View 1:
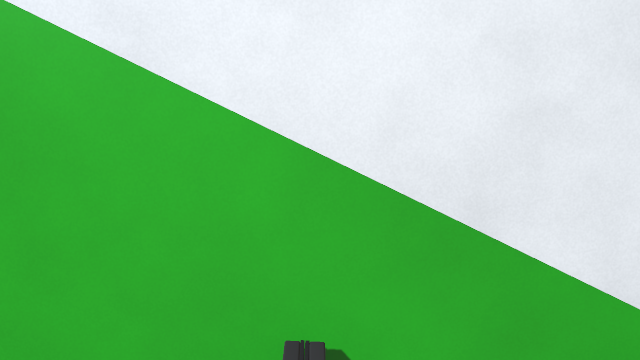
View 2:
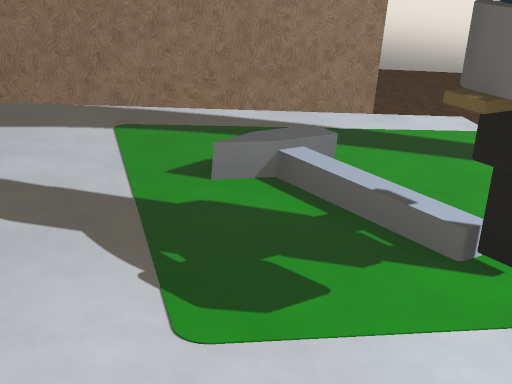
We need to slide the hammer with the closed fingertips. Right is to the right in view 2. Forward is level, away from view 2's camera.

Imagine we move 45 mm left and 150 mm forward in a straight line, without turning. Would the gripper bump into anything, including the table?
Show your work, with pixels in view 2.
Path of the gripper's tip: (500, 258) to (374, 167)
Height above the table: 6 mm to 6 mm
After 6 mm, a finger hits the hammer at (475, 226).
Answer: Yes
